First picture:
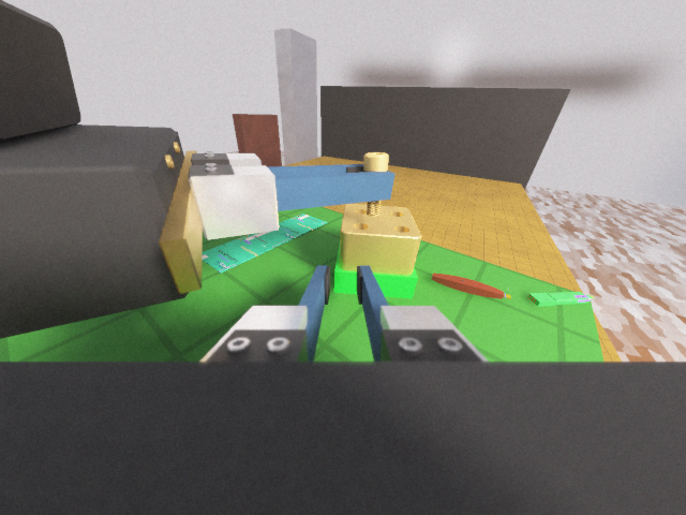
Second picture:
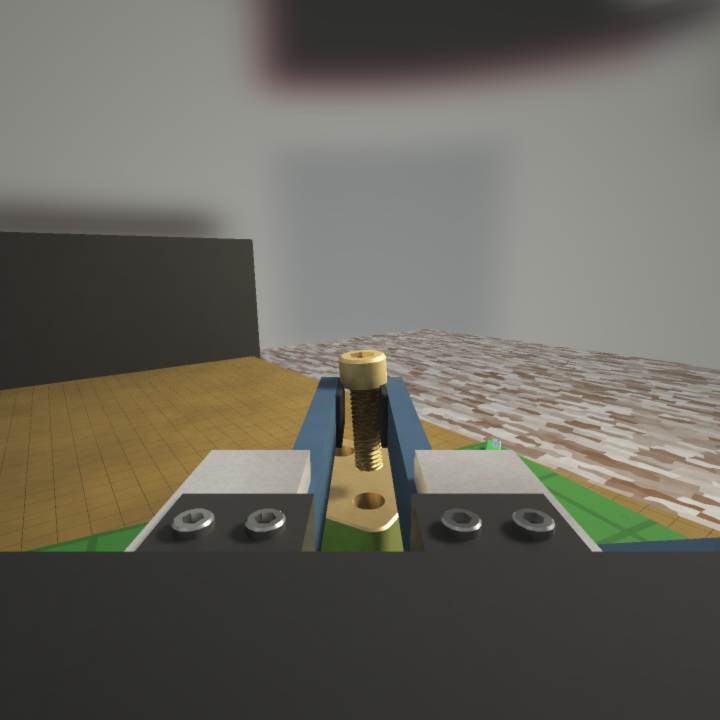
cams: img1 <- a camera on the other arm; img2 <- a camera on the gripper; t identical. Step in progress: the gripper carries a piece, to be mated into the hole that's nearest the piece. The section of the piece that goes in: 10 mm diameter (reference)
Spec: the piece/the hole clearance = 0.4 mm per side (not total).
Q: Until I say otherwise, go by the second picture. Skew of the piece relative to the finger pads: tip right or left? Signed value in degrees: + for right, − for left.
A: +4

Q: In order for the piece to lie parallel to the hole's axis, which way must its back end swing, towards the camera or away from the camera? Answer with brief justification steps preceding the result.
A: If it were straight, the piece would be seen about 64° from end-on
It's seen about 62° from end-on
Its back end leans 64 - 62 = 2° towards the camera, so its tip points away from the camera
=> away

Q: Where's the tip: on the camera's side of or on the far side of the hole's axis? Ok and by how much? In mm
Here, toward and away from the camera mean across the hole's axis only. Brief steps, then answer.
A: The second picture: tip at (369, 465), hole at (368, 500)
The first picture: tip at (373, 214), hole at (360, 226)
Let g be the gap along the axis, d the offset away from the second picture's camera, and s the offset to the right in the second picture
s ≈ 0.3 mm
In the second picture it looks 11.6 mm out along the axis: 0.87 g + 0.5 d = 11.6
In the first picture it looks 7.9 mm across the axis (right is positive): 0.85 d + 0.53 s = 7.9
Solving: g = 8.1 mm, d = 9.1 mm
=> 9.1 mm to the far side

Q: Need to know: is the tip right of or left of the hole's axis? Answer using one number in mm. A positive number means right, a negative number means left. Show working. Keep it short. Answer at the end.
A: Tip at (369, 465), hole at (368, 500)
Gap along the axis ≈ 8.1 mm
Pushed straight in, it lands at (369, 487)
Its miss has a component of 0.9 px right
Scale that way ≈ 2.93 px/mm
Offset = 0.9 / 2.93 = 0.3 mm
=> +0.3

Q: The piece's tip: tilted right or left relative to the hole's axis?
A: right

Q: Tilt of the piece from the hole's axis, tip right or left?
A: right
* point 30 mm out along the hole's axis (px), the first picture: (364, 184)
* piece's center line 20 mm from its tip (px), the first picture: (374, 185)
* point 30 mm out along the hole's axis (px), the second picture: (367, 414)
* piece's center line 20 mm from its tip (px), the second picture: (365, 412)
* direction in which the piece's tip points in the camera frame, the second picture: [0.06, 0.97, 0.25]
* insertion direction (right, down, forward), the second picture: [0.02, 0.98, 0.21]
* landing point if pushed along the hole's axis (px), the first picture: (371, 224)

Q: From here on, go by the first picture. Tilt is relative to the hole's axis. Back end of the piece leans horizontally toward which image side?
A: Left

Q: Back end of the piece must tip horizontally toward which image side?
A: Right
